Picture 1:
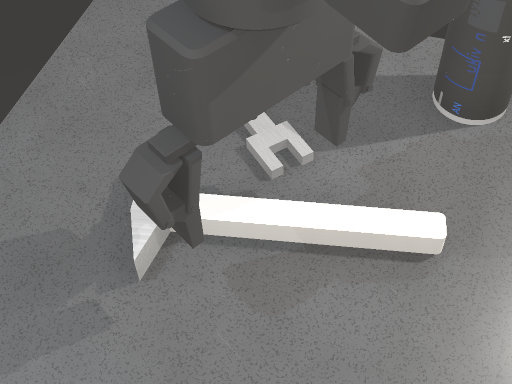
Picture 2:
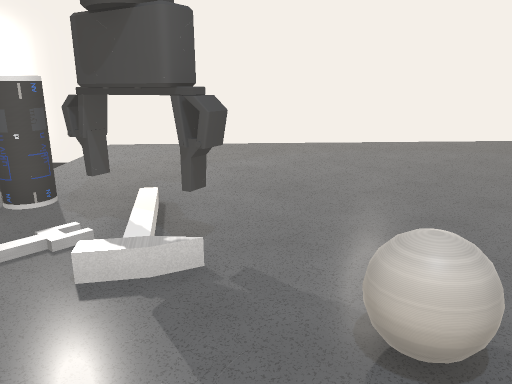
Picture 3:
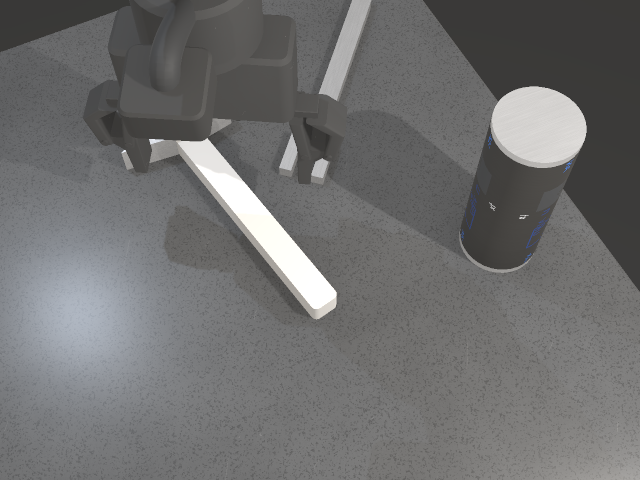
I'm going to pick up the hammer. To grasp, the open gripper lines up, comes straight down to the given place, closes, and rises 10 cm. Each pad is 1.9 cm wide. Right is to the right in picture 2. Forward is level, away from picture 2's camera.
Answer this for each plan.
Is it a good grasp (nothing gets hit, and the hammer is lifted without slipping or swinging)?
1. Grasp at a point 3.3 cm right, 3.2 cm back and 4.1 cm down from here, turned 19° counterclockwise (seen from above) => Yes.
